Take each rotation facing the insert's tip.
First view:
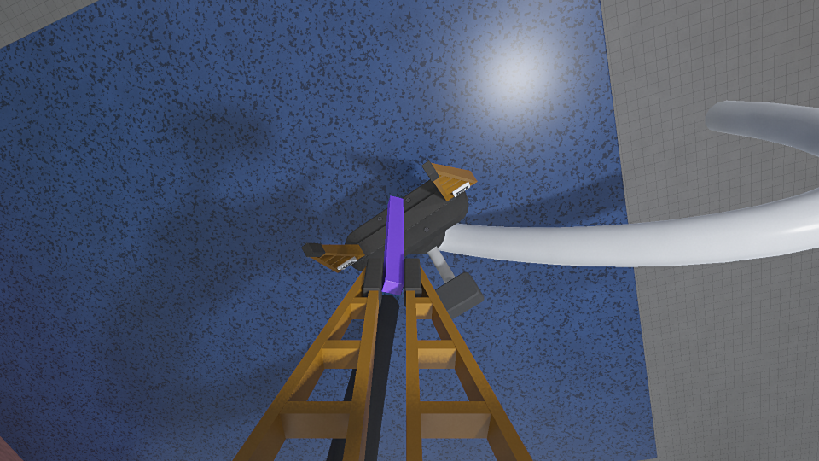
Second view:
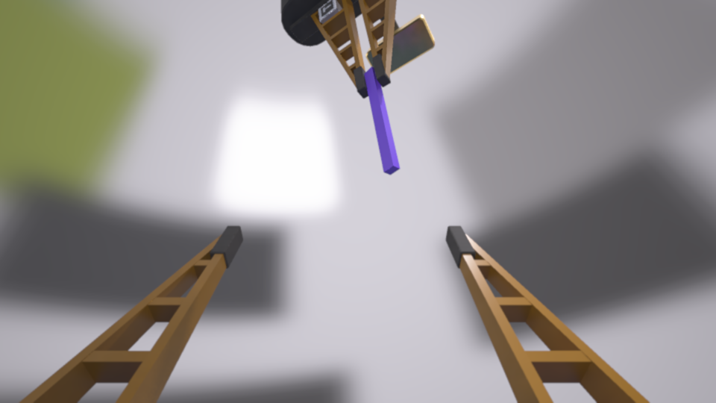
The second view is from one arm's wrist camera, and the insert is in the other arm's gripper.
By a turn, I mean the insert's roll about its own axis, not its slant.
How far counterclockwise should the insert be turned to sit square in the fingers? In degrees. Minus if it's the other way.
-16

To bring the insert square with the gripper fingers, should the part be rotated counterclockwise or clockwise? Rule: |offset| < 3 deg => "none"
clockwise
